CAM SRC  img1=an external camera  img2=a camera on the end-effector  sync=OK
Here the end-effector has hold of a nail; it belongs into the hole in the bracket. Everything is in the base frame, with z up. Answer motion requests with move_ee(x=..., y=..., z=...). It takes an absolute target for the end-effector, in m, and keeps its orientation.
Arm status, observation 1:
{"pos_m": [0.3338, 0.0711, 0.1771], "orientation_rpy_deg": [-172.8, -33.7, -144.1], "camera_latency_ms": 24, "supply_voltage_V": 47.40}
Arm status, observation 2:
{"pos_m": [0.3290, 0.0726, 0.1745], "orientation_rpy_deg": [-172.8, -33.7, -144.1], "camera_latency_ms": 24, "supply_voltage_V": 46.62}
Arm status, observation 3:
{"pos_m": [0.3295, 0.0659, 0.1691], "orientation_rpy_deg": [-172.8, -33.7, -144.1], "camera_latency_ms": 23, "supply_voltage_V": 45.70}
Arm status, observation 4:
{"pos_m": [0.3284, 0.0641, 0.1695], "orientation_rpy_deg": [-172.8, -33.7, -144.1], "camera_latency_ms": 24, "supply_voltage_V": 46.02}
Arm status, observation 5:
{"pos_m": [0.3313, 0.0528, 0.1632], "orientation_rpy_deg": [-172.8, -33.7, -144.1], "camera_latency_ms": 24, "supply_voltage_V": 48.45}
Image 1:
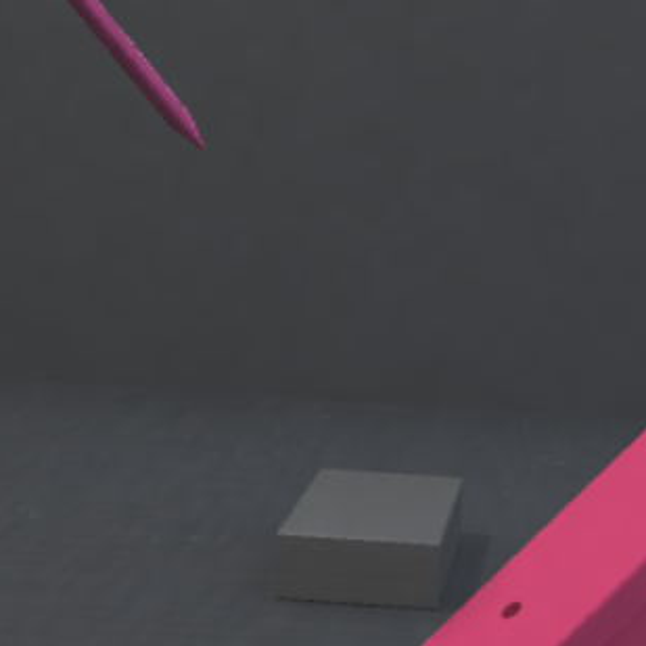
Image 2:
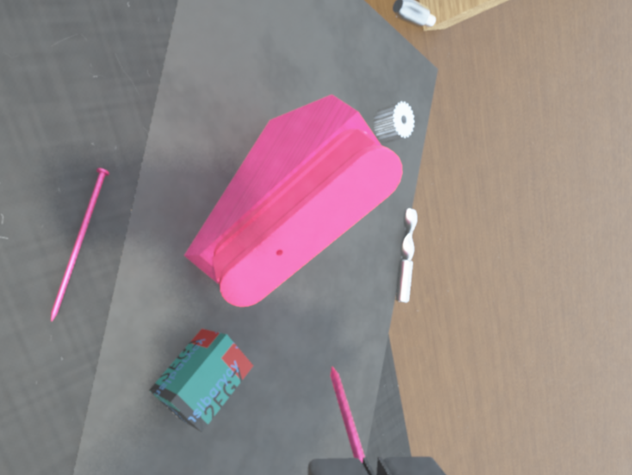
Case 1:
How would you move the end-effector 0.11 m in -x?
move_ee(x=0.2213, y=0.0528, z=0.1632)
